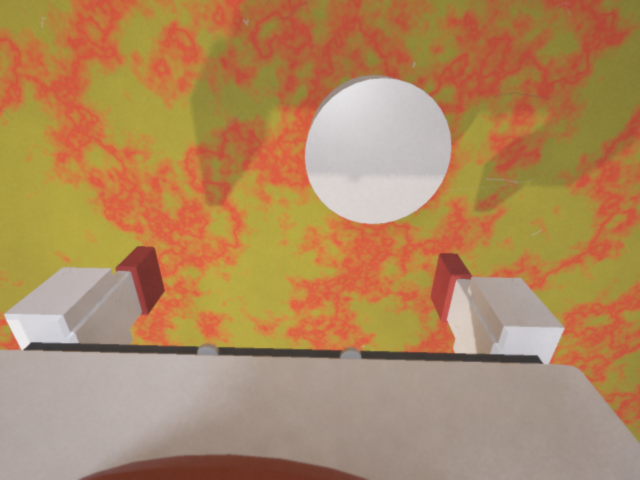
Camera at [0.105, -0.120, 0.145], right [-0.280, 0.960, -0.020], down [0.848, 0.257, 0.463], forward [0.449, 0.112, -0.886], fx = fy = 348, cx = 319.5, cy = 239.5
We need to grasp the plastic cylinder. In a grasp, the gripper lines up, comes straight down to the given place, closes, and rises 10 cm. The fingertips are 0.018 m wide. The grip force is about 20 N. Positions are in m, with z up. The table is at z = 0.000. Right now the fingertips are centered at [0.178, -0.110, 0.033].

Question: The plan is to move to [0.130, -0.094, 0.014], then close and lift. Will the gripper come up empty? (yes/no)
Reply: no

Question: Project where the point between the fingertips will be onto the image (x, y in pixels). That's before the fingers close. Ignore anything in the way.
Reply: [373, 150]

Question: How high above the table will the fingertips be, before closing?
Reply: 0.014 m
